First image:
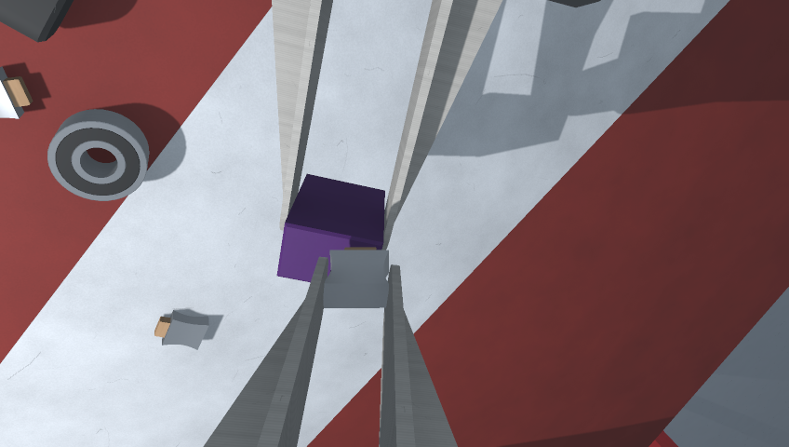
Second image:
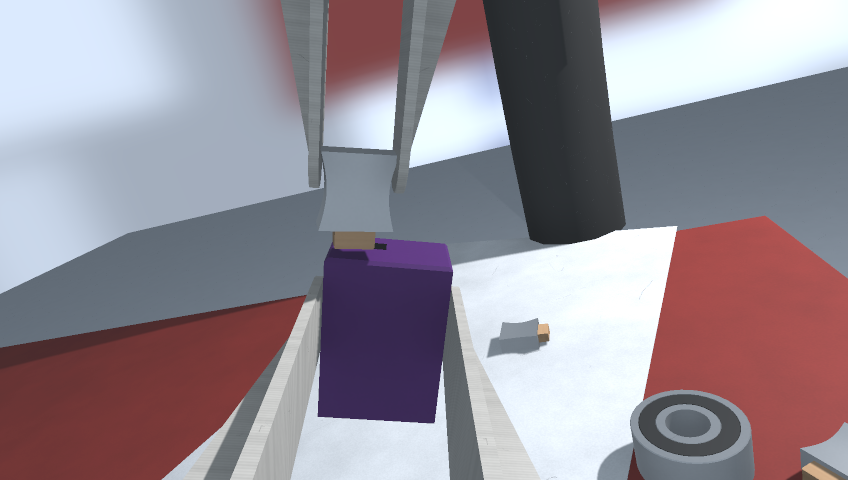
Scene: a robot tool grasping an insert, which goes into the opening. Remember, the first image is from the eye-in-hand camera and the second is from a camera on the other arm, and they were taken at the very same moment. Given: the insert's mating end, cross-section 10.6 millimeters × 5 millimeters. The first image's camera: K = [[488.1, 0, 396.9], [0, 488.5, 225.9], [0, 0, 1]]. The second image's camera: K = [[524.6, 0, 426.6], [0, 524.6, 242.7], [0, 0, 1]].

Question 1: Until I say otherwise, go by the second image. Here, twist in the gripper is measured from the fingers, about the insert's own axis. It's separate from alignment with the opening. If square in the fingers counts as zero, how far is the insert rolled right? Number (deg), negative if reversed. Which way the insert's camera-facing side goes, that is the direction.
7
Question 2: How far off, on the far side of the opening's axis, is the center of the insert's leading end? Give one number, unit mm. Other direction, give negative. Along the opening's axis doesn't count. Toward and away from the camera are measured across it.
-9
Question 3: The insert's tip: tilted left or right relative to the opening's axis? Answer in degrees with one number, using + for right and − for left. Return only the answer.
0
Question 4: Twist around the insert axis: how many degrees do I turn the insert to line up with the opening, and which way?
13°, clockwise
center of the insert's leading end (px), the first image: (360,253)
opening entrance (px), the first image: (346,270)
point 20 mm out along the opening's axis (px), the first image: (341,303)
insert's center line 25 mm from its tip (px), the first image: (356,294)
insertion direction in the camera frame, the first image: [-0.01, -0.44, 0.90]
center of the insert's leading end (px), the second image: (353,246)
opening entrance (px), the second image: (367,245)
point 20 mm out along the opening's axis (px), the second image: (372,176)
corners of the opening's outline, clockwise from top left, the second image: (349,240), (386,243), (386,250), (347,246)
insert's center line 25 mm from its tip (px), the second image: (358,153)
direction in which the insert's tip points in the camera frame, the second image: [-0.10, 0.94, 0.31]
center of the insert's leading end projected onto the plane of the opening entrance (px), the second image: (352,255)
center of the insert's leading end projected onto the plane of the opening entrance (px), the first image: (361,249)
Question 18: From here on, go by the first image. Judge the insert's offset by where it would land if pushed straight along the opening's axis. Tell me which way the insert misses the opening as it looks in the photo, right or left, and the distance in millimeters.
Right, 4 millimeters
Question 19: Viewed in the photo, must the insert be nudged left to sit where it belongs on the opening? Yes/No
Yes
